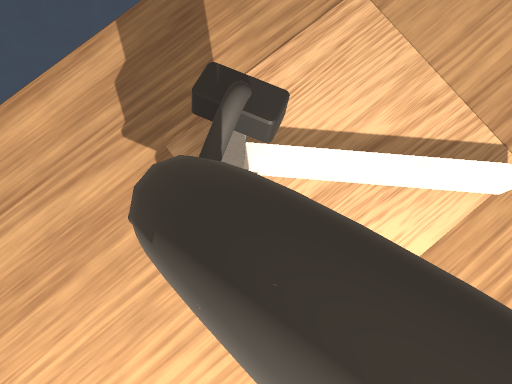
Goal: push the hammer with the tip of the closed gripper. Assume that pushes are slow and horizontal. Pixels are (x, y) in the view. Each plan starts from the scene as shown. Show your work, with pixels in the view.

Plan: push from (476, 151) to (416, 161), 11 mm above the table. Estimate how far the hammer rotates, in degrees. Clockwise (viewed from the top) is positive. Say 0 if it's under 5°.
Center of mass: (248, 154)
Looking along the push, its line passes 32 mm left of the center of mass.
The fingertip meets that side 76° from head-on, so it slides along it, and the force ends up near the center of mass.
Answer: 0

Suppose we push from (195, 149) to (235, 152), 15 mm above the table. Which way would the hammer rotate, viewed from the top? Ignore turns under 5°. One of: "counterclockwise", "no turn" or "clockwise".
Center of mass: (248, 154)
The line of the push goes through the center of mass.
That leaves almost no lever to turn it.
Answer: no turn
